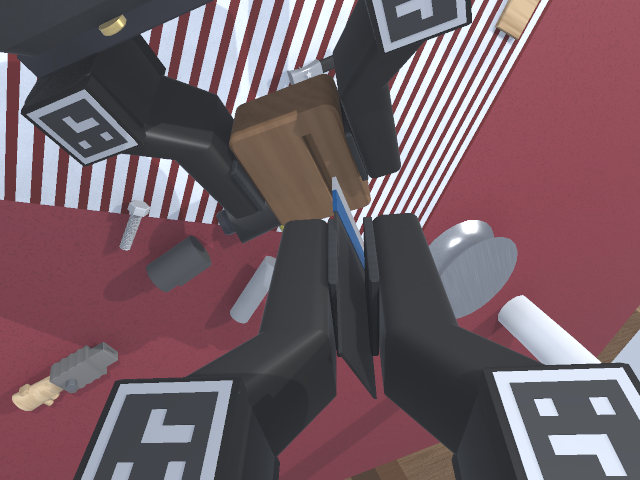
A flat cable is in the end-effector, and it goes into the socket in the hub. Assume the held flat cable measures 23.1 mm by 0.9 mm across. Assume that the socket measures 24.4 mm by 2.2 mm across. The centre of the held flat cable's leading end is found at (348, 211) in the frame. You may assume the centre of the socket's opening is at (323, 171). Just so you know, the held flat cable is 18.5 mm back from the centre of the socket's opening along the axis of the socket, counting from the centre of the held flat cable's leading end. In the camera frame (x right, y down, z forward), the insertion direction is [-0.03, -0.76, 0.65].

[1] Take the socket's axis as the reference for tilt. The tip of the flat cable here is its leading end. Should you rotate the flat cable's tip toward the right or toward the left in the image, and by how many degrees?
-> Toward the left, 2°
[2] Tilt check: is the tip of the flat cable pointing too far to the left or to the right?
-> right
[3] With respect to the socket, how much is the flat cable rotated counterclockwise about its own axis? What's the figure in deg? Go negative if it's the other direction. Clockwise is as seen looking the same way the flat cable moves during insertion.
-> -1
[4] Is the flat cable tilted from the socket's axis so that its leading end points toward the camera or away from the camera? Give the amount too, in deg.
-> Toward, 1 deg
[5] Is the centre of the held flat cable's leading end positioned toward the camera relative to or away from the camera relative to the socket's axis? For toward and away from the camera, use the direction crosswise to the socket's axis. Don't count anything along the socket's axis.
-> Toward
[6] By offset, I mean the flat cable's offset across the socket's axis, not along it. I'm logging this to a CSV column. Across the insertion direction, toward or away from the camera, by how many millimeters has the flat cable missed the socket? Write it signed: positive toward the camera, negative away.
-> 2.3
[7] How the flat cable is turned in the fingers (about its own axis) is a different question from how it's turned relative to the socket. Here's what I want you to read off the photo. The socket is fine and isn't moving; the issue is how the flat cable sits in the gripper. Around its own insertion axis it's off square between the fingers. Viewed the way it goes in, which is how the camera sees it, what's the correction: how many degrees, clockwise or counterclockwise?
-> 14 degrees clockwise
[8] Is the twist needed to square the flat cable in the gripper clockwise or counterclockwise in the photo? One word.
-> clockwise
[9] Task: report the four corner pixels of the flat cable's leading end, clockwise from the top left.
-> (331, 177), (335, 176), (363, 240), (359, 241)
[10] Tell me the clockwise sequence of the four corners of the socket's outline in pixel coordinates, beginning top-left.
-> (302, 137), (310, 134), (340, 200), (334, 202)
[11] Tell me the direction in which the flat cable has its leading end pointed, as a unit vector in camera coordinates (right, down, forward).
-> [0.00, -0.77, 0.63]
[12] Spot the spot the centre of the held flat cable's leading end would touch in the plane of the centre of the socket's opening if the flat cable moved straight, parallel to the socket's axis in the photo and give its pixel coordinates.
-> (343, 162)
